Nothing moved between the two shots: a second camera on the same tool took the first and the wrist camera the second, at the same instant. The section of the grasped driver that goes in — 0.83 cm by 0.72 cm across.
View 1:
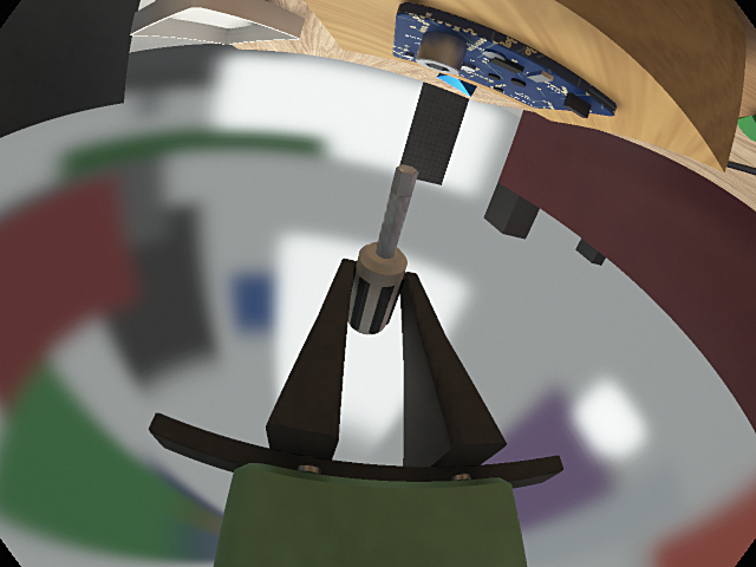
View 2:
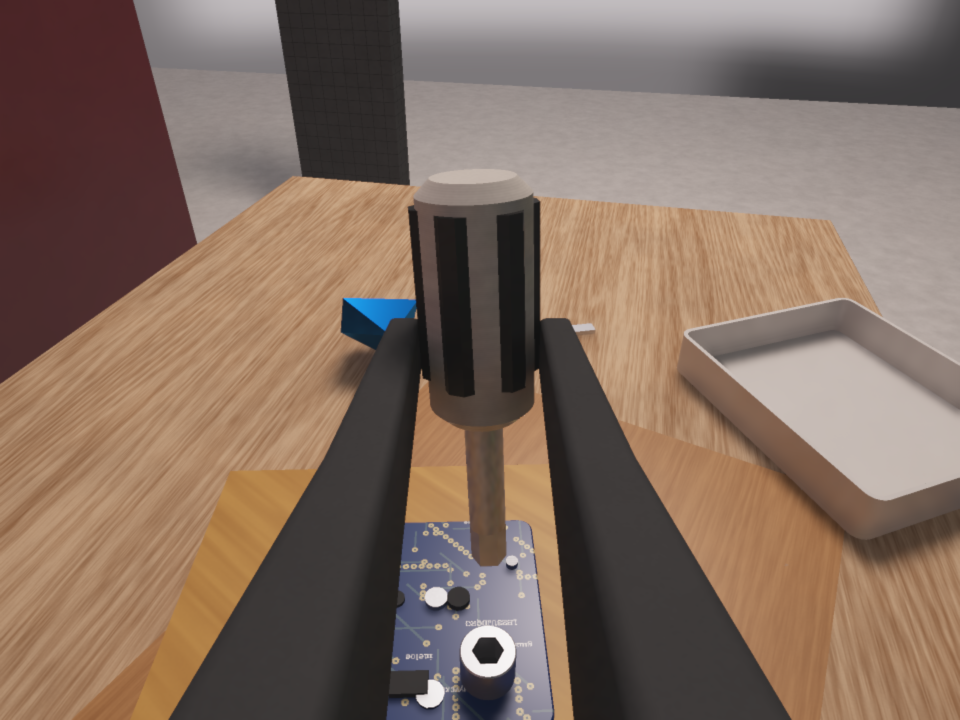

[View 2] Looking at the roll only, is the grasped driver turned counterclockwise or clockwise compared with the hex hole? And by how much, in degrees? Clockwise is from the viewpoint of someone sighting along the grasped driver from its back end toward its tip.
clockwise, 2°
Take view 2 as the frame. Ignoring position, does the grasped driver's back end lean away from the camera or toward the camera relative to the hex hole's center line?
away
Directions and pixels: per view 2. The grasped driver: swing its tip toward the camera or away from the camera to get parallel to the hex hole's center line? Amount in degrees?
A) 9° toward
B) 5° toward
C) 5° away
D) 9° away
D
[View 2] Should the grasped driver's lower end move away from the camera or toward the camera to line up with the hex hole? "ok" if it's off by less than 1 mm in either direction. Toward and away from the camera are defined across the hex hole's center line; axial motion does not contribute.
ok
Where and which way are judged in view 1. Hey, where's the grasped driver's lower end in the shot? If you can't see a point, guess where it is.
(407, 168)
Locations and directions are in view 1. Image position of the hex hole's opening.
(437, 67)
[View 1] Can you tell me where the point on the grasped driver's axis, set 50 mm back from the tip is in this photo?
(380, 270)
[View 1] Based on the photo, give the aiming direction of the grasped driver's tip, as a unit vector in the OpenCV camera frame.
[0.20, -0.70, -0.68]
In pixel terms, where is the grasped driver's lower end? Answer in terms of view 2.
(489, 557)
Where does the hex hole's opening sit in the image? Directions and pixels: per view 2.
(488, 650)
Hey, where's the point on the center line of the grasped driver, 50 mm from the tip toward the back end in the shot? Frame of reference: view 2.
(480, 367)
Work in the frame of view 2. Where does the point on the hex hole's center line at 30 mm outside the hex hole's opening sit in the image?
(488, 580)
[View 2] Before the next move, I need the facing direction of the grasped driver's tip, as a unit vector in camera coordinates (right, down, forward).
[0.04, 0.91, 0.42]
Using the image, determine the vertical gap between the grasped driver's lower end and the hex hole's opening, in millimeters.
38.9 mm
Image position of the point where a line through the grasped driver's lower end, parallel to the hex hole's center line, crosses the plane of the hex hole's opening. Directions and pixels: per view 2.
(488, 650)
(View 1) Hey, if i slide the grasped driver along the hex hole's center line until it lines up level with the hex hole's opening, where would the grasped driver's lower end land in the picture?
(437, 67)
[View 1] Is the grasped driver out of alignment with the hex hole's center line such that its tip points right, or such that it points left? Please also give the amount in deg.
left, 1°
